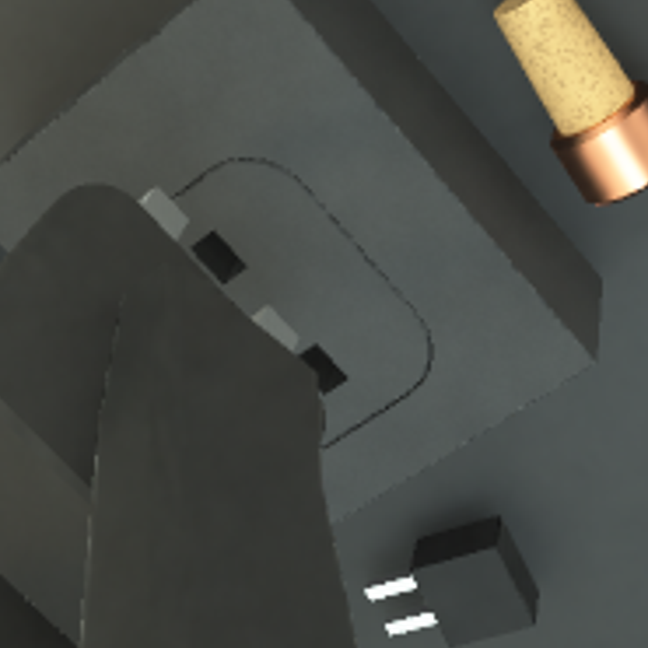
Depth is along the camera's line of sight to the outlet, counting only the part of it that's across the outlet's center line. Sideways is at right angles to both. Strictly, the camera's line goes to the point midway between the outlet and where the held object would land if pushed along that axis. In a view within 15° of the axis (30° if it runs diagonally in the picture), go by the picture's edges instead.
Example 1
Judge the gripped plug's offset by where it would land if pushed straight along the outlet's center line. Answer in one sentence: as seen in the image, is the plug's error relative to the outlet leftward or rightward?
Its error is leftward.
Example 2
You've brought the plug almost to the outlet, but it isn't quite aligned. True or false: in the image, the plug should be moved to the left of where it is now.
False
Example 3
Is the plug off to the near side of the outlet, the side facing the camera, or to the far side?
near
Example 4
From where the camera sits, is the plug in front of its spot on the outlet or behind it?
in front
